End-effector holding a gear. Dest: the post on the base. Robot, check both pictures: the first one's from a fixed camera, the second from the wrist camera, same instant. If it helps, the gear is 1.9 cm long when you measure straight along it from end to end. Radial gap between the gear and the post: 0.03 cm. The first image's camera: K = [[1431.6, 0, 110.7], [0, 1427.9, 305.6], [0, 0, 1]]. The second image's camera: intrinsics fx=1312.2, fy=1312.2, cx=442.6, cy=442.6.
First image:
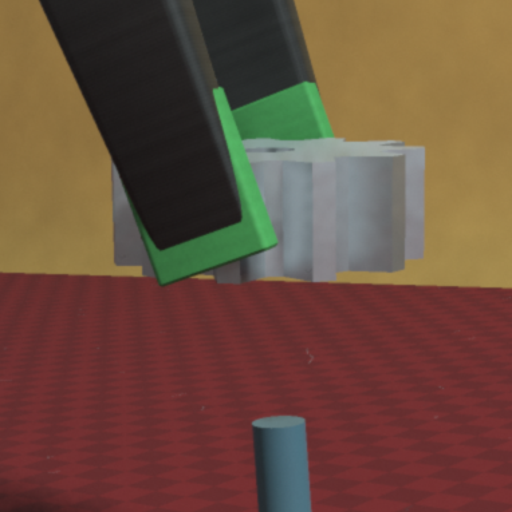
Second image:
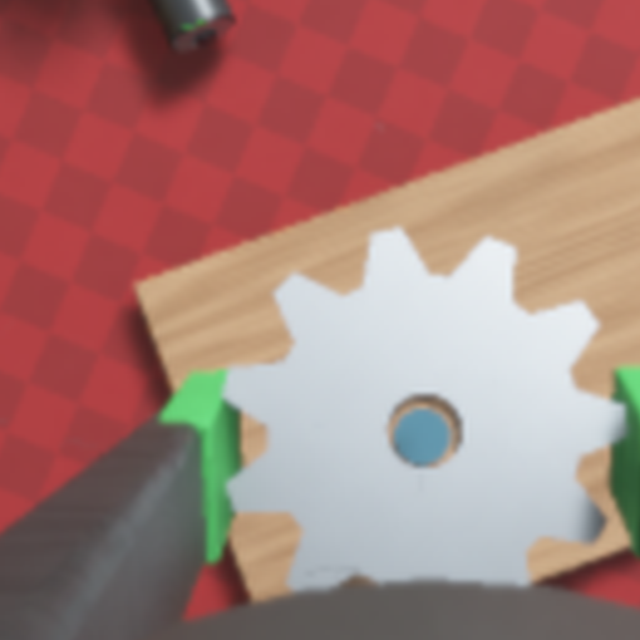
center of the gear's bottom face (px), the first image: (267, 257)
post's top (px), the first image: (278, 421)
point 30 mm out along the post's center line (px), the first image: (266, 260)
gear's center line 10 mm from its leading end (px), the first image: (266, 202)
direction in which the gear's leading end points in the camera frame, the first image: [0.03, 0.98, 0.19]
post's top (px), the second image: (422, 436)
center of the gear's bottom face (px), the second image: (421, 438)
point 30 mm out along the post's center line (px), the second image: (421, 439)
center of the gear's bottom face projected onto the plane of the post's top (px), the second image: (422, 436)
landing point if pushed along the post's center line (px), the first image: (279, 421)

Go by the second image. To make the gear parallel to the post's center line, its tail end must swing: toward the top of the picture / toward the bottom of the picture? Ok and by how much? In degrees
4° down

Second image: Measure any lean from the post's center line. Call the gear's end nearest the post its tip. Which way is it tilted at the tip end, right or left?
left

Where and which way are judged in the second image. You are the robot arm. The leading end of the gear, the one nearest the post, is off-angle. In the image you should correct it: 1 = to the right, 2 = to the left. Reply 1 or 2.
1

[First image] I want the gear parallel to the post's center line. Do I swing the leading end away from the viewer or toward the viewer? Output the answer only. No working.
toward

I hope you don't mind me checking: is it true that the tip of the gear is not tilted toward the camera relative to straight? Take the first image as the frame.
Yes
